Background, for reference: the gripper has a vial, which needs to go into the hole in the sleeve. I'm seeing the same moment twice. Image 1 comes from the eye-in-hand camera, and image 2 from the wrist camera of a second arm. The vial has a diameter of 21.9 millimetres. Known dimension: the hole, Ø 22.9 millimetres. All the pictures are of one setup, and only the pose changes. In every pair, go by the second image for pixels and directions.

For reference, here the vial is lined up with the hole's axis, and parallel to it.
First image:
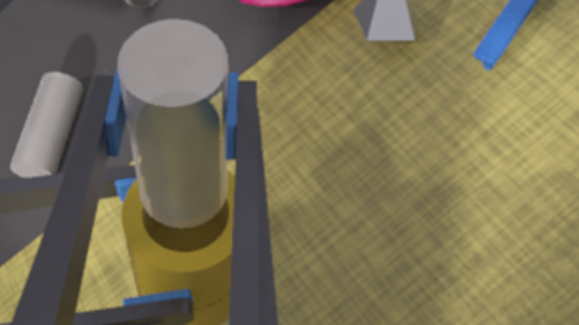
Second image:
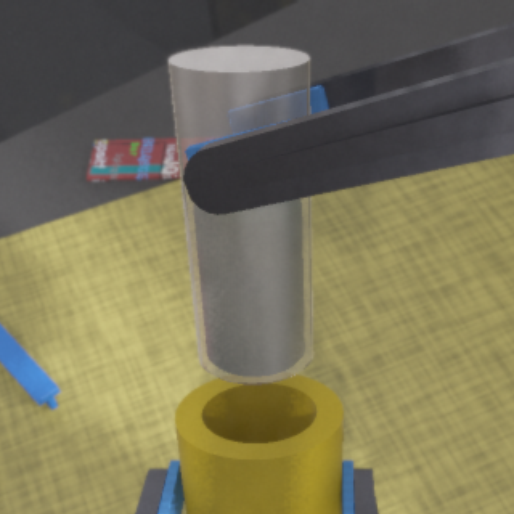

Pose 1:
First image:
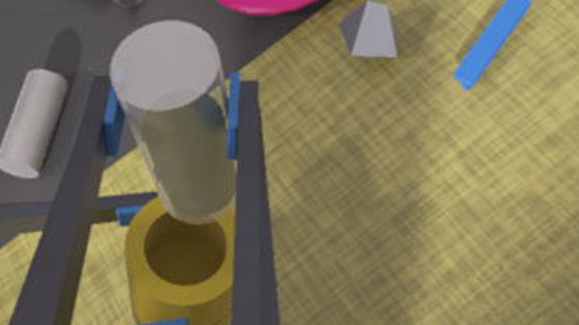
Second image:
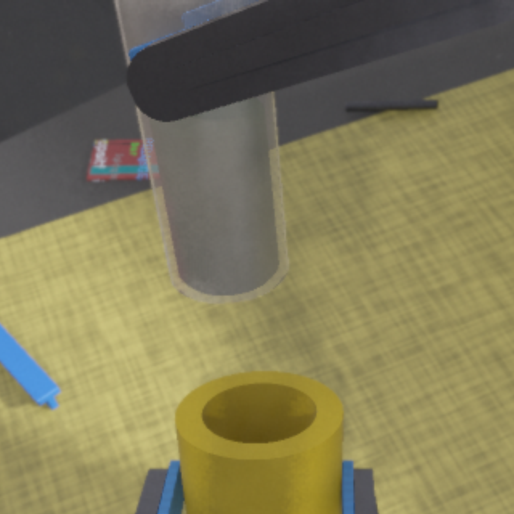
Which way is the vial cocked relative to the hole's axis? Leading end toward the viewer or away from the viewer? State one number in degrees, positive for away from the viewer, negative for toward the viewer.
9
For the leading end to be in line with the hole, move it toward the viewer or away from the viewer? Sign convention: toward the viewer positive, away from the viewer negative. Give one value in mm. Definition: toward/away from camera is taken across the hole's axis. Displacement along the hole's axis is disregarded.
4.7
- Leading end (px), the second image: [230, 274]
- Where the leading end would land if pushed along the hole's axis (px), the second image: [239, 400]
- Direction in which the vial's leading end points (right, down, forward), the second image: [0.04, 0.71, 0.70]

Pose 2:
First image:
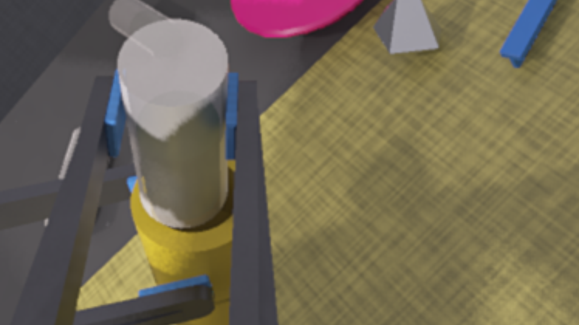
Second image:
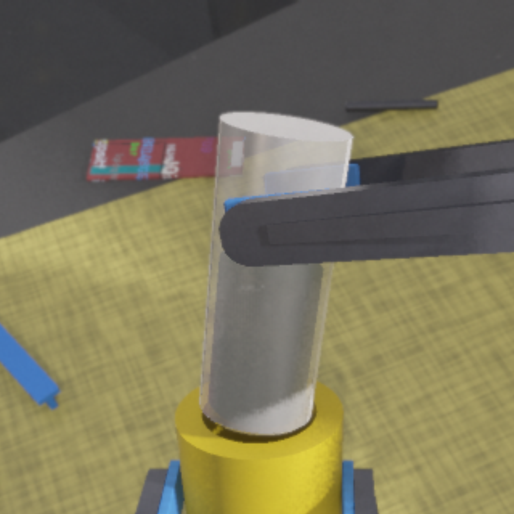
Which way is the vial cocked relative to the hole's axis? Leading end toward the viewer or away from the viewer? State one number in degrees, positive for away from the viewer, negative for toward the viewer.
-4
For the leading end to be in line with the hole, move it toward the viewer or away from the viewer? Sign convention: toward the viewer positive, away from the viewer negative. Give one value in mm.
-2.8
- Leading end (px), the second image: [255, 410]
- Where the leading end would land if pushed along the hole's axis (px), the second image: [255, 419]
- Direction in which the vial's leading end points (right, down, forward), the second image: [-0.14, 0.86, 0.50]
